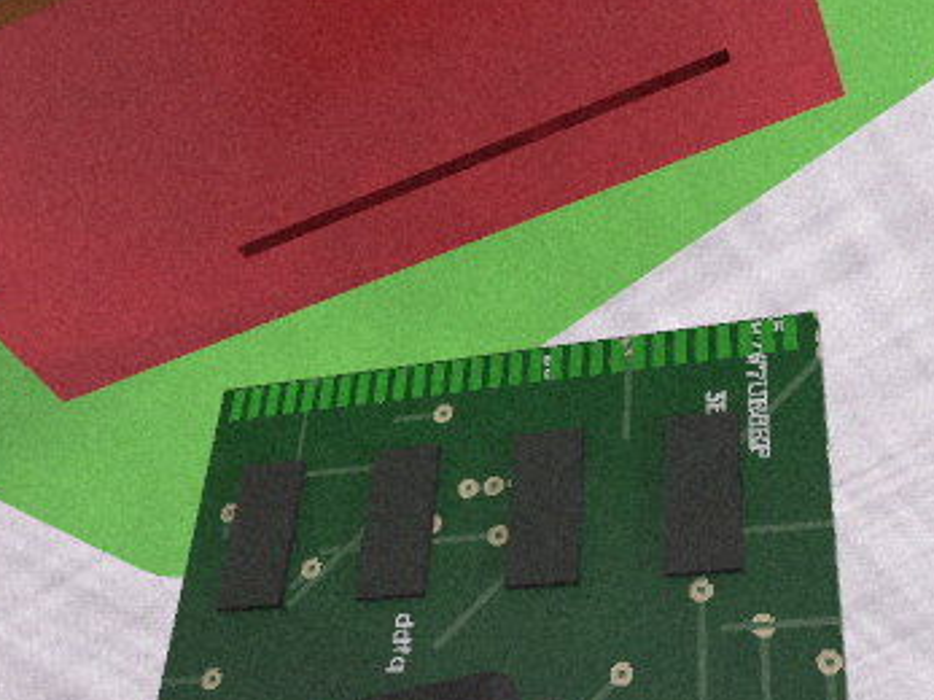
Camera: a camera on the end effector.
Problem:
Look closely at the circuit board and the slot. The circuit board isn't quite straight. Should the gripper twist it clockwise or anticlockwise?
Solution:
anticlockwise

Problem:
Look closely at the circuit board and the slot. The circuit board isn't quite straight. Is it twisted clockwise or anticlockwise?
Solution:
clockwise

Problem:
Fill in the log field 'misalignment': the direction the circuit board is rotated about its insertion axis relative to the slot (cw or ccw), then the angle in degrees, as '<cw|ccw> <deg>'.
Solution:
cw 3

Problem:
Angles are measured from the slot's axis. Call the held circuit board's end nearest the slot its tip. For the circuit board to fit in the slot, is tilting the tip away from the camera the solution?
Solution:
Yes

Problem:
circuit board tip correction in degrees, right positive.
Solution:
-11
